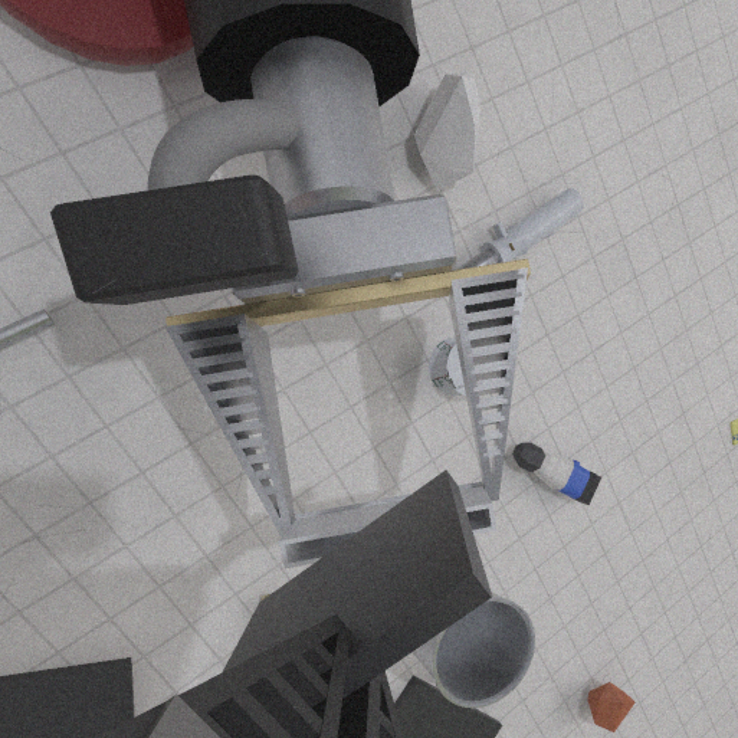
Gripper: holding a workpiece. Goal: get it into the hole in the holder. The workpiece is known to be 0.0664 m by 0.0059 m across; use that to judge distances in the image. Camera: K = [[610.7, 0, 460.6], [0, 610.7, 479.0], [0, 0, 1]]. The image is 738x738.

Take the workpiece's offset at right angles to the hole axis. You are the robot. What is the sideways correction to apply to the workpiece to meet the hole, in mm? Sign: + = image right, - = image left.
+7.8 mm
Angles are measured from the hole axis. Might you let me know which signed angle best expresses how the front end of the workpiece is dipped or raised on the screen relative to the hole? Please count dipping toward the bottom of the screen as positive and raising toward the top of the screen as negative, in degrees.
-5°
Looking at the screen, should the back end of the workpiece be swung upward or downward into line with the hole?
upward
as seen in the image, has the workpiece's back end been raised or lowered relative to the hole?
it's been lowered.
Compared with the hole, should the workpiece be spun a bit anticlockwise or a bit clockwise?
clockwise
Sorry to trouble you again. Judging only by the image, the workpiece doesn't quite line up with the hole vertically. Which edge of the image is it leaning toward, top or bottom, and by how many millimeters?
Top, 3.6 mm
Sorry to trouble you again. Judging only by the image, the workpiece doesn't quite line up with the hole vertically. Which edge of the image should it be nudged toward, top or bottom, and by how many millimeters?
Bottom, 3.6 mm
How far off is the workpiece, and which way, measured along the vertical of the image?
3.6 mm toward the top
